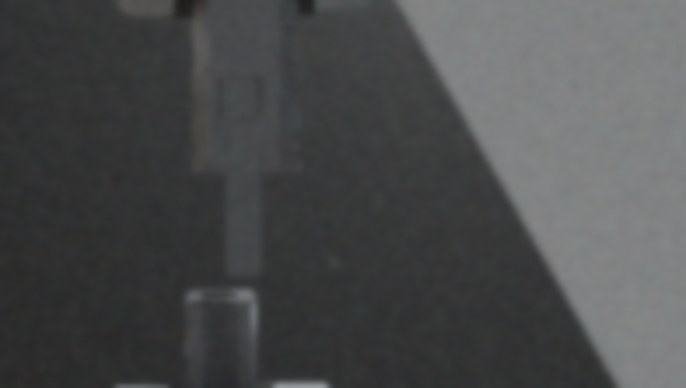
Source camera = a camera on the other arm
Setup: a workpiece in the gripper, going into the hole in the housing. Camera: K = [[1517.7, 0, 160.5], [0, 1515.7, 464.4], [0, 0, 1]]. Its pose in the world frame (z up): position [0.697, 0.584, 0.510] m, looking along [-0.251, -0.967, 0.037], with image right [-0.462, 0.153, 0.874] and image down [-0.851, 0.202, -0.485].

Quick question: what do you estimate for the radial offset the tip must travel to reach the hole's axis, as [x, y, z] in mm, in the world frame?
[1.2, -0.4, -2.4]
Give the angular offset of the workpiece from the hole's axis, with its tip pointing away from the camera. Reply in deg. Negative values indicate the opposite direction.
-10
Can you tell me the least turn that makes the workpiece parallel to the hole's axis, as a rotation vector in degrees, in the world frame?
[-5, 3, 9]
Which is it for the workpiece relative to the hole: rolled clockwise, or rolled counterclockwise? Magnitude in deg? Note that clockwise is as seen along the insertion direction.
Unclear from this view: somewhere between 27° clockwise and 20° counterclockwise. A closer look or another angle would help.
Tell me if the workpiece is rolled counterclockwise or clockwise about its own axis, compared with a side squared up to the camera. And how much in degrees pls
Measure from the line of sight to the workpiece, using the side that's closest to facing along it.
Hard to tell from this view: somewhere between 26° clockwise and 21° counterclockwise. A closer look or another angle would help.
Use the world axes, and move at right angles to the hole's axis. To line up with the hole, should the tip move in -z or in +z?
-z
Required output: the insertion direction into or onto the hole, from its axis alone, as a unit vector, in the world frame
[-0.90, -0.12, -0.42]
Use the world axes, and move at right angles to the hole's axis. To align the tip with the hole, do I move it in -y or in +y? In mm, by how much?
0 mm
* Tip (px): [243, 275]
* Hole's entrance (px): [219, 295]
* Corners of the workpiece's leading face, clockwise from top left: [225, 275], [259, 275], [262, 275], [228, 276]
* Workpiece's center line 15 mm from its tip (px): [244, 137]
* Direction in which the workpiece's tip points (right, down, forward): [0.01, 0.99, 0.15]
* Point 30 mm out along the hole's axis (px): [216, 15]
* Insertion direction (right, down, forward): [0.03, 0.95, 0.32]
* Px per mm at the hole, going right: 9.0
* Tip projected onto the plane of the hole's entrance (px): [244, 295]
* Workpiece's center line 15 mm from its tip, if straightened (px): [242, 138]
